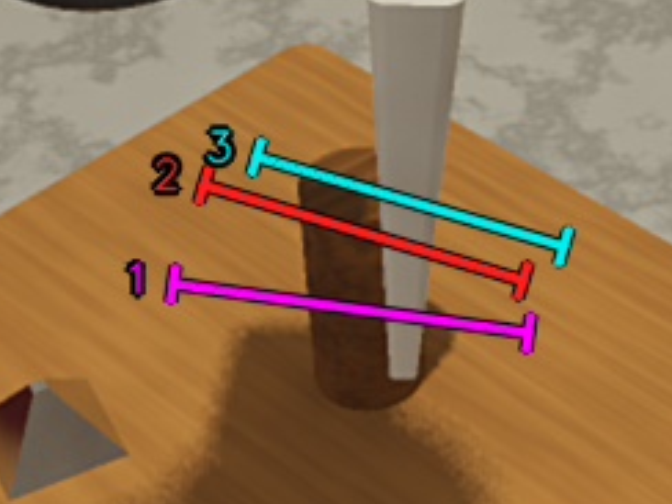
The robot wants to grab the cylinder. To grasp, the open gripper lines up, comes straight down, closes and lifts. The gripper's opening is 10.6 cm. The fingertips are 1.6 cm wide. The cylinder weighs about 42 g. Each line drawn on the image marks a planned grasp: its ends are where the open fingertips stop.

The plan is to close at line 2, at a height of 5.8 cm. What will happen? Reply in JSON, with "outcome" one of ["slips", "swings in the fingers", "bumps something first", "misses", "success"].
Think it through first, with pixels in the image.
Open fingertips: [203, 185] and [523, 280]
Way in: clear.
The fingers overlap it by 1.8 cm from their tips.
Width at the pads: 3.4 cm
Once gripped, the pads press on it head-on.
Weight: about 42 g
Center of mass: [364, 280], 0.1 cm horizontally from the middle of where it's gripped
The pads can hold that.
Answer: {"outcome": "success"}
